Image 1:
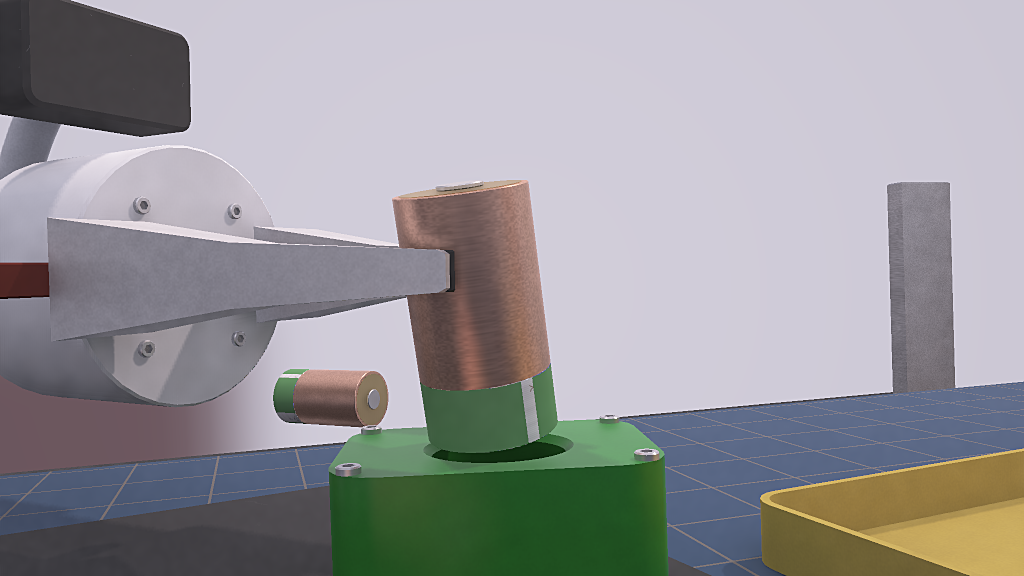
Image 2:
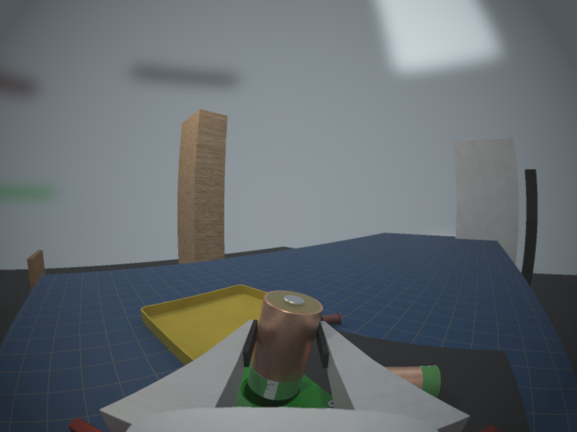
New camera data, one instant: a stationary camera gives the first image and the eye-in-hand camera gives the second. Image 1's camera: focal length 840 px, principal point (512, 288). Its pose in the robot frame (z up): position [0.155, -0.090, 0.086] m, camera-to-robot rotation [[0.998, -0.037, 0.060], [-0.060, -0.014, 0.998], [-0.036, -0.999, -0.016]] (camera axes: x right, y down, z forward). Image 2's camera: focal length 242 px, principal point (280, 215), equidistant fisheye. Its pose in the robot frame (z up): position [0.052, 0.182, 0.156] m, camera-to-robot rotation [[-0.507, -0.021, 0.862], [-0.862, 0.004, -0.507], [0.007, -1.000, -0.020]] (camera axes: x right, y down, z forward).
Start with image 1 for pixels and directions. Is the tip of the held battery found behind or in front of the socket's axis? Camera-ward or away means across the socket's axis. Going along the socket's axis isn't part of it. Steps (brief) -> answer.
Image 1: tip at (493, 428), socket at (498, 445)
Image 2: tip at (273, 383), socket at (270, 388)
Let g be the gap along the axis, d the offset away from image 1's camera, and s the offset to the right in image 1
s ≈ -1.2 mm
In image 1 it looks 4.3 mm out along the axis: 0.98 g + 0.2 d = 4.3
In image 2 it looks 2.0 mm across the axis (right is positive): -0.9 d - 0.44 s = 2.0
Solving: g = 4.7 mm, d = -1.6 mm
Final answer: in front

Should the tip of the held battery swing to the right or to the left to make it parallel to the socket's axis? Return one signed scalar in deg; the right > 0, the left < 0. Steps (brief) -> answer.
Tip at (493, 428)
50 mm back along its center line: (466, 233)
If it were straight, that would be at (486, 231)
The difference has a component of 19.4 px to the left
At about 4.05 px/mm, that's 19.4 / 4.05 = 4.8 mm
Its top leans asin(4.8 / 50) = 6° that way, so its tip points to the right
Final answer: -6

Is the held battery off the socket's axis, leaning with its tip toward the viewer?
no

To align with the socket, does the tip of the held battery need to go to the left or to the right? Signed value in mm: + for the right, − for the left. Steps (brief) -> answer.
Tip at (493, 428), socket at (498, 445)
Gap along the axis ≈ 4.7 mm
Pushed straight in, it lands at (494, 447)
Its miss has a component of 4.6 px to the left
Scale that way ≈ 3.94 px/mm
Offset = 4.6 / 3.94 = 1.2 mm
Final answer: 1.2
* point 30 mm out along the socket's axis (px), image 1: (494, 328)
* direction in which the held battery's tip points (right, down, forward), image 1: [0.13, 0.98, 0.18]
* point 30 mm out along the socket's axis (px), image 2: (269, 352)
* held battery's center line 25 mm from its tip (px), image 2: (281, 353)
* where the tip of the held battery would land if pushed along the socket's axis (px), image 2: (273, 388)

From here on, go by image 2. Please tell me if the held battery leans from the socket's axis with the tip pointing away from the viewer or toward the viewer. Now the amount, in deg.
1 degree away
